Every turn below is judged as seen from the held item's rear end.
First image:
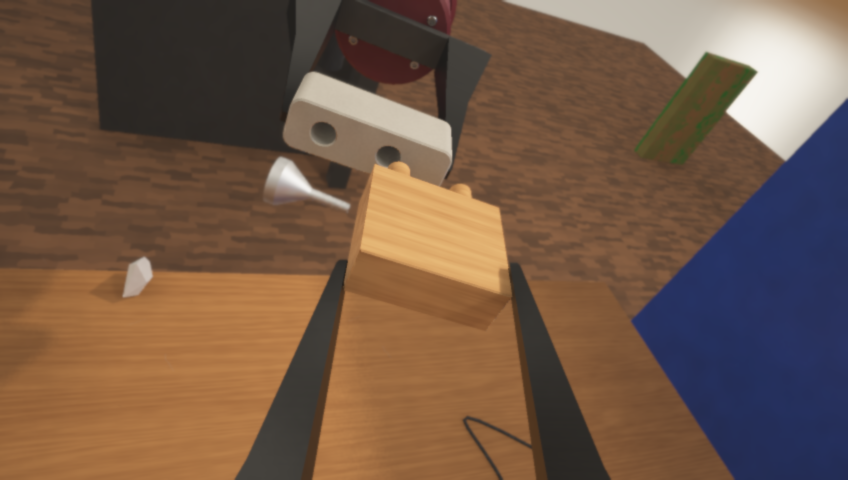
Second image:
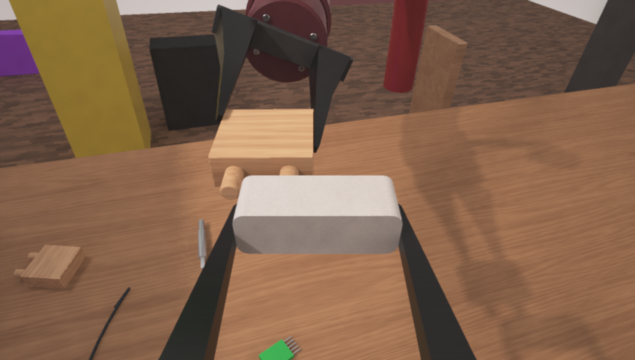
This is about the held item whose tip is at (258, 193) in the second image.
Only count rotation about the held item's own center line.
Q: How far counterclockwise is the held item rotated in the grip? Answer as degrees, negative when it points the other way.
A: -22
